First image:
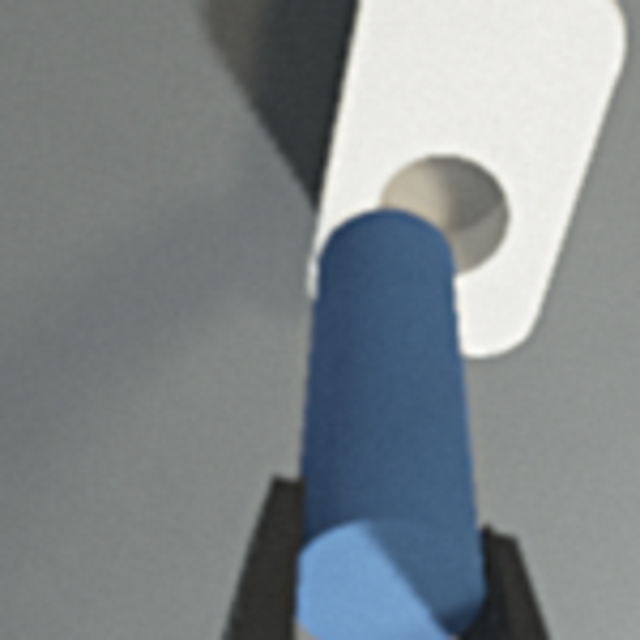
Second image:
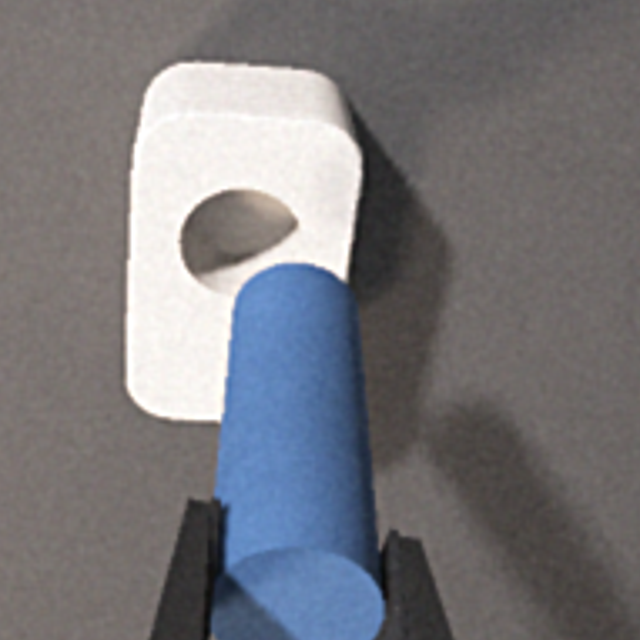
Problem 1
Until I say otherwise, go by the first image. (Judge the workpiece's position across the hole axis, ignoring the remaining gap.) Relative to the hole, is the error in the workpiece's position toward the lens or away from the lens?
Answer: Toward the lens
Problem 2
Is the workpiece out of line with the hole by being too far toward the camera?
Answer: Yes
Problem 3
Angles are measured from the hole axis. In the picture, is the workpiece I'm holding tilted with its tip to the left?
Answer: Yes
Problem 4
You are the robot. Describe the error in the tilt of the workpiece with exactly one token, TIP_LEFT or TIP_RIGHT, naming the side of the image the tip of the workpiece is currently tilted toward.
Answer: TIP_LEFT
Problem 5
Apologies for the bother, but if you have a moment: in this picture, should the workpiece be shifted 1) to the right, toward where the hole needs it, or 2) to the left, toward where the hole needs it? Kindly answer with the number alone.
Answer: 1
